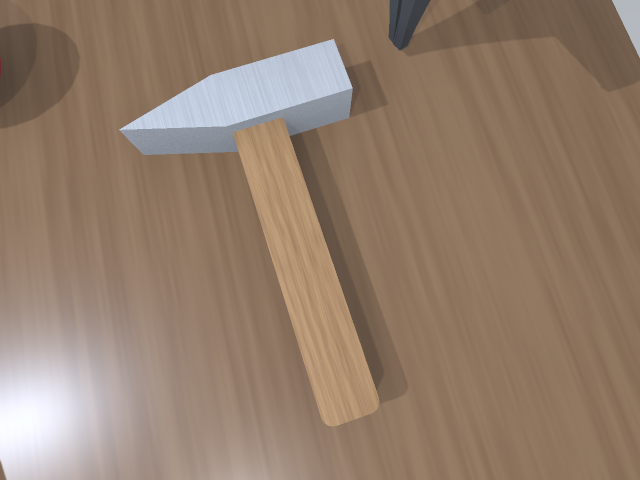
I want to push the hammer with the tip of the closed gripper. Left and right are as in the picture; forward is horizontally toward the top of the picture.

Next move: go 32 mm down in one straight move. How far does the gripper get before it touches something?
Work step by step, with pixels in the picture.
Path of the gripper's tip: [397, 43] to [389, 76]
Height above the table: 7 mm to -24 mm
After 9 mm, a finger hits the table at [392, 54].
Answer: About 9 mm
